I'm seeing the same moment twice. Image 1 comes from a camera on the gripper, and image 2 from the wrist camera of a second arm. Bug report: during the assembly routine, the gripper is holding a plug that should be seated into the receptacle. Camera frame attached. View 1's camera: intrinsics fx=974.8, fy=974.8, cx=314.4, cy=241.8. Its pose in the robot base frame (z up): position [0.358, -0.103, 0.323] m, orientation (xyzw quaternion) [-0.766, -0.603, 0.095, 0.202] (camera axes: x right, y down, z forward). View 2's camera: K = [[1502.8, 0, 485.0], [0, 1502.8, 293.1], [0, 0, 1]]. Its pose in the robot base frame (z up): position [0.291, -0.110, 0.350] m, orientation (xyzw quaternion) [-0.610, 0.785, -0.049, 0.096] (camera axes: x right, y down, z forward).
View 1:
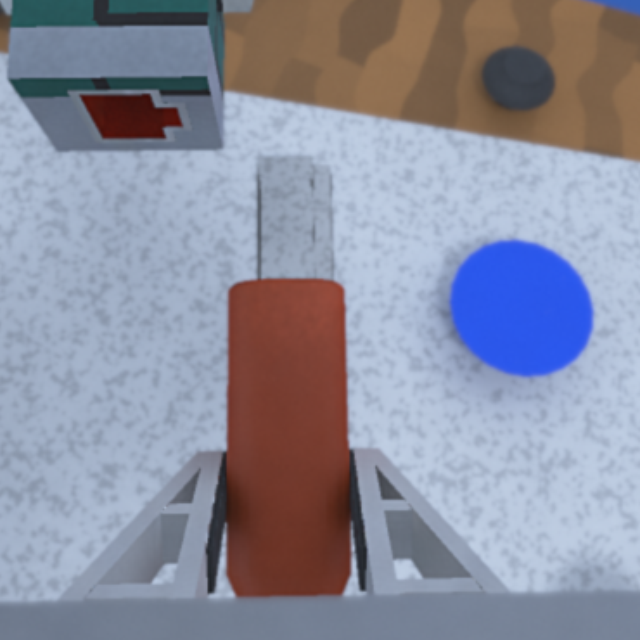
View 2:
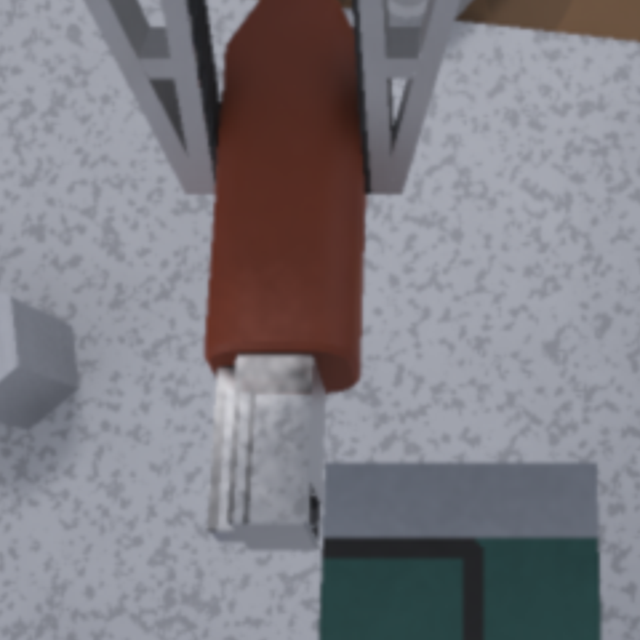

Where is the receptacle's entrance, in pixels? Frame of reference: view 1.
(125, 117)

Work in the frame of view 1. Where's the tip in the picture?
(285, 170)

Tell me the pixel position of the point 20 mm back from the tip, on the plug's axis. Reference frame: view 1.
(287, 333)

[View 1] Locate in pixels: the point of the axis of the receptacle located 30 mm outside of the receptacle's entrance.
(114, 405)

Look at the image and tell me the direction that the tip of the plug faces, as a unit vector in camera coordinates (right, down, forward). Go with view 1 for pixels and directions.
[-0.02, -0.96, 0.27]

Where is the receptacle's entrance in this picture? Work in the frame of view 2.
(463, 494)

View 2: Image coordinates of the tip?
(275, 538)

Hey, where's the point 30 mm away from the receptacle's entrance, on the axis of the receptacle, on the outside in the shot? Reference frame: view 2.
(465, 141)

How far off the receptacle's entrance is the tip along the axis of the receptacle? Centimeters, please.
0.02 cm

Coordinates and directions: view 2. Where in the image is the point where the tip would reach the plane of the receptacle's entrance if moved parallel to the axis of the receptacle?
(275, 539)

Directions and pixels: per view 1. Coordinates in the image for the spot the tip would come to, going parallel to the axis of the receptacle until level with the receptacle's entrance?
(285, 169)

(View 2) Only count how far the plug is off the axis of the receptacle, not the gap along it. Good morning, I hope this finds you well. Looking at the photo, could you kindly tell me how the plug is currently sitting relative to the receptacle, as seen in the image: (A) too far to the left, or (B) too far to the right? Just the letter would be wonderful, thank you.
A

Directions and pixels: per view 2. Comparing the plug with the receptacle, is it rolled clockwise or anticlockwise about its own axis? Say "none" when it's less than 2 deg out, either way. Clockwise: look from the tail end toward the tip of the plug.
none

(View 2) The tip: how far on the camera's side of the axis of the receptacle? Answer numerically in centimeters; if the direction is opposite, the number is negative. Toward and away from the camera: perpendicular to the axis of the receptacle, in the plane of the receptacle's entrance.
-1.81

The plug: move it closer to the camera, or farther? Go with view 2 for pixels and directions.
Closer
